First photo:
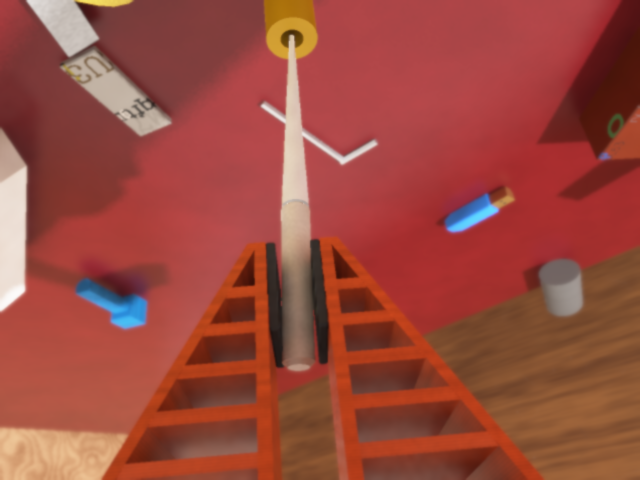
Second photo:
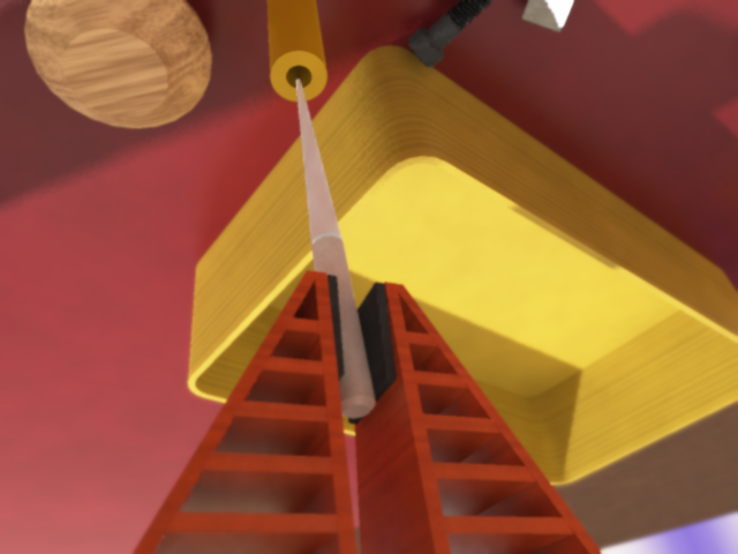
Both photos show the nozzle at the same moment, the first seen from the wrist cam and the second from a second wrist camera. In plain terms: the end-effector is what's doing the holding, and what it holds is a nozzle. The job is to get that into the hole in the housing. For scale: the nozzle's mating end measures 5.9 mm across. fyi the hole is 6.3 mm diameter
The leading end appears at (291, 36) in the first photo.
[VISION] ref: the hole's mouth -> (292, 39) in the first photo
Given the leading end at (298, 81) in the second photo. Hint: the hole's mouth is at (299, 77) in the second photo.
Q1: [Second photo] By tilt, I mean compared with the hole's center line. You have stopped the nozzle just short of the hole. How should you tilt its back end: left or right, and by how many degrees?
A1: Left, 3°

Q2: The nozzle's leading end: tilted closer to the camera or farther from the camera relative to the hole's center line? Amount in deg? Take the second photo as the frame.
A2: Closer, 1°

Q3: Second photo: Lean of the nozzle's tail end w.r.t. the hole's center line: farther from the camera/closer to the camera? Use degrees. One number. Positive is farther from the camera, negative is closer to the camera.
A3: +1

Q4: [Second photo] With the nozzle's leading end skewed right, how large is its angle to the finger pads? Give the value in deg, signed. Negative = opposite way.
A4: -3

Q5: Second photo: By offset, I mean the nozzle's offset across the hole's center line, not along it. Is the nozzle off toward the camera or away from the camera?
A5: away from the camera
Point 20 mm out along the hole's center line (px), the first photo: (297, 93)
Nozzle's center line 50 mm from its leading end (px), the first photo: (295, 189)
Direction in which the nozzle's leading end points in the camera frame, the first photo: [-0.03, -0.86, 0.50]
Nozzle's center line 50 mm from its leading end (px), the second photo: (324, 226)
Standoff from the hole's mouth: 0.2 mm
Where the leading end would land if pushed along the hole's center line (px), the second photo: (298, 80)
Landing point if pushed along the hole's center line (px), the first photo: (291, 36)
